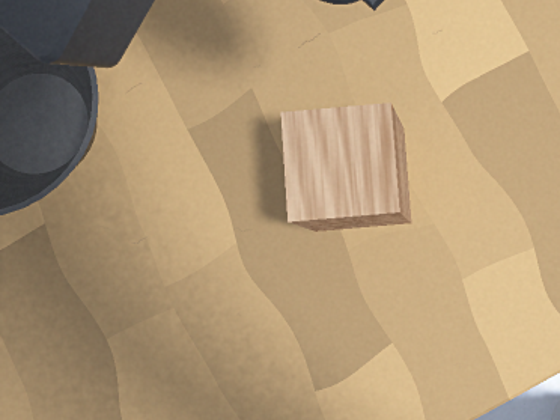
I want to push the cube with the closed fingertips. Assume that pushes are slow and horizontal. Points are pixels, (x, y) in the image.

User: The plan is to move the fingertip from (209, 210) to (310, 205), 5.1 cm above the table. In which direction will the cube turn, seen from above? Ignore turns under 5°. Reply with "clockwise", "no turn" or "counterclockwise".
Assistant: counterclockwise
